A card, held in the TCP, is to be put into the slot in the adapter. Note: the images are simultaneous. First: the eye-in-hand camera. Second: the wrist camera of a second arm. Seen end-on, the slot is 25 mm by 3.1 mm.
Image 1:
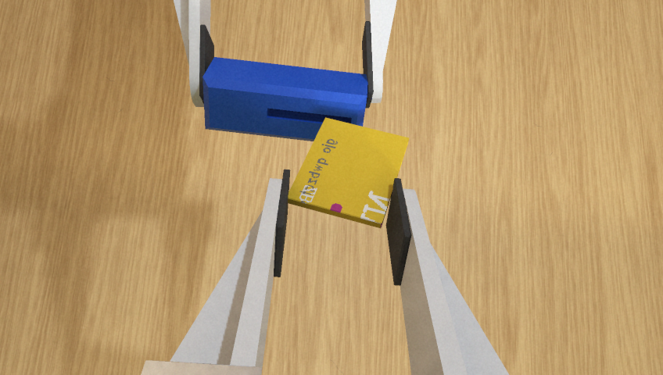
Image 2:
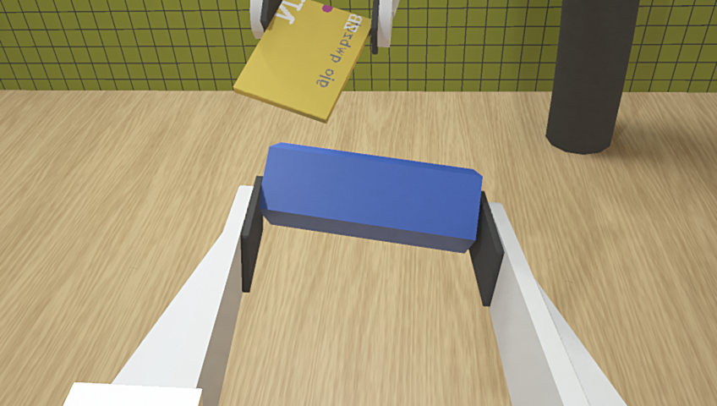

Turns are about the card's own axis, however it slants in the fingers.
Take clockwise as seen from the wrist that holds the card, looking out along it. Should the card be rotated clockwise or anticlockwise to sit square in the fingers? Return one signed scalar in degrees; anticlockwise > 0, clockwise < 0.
-2.1

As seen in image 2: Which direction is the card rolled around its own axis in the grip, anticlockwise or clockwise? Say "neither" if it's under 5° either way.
neither
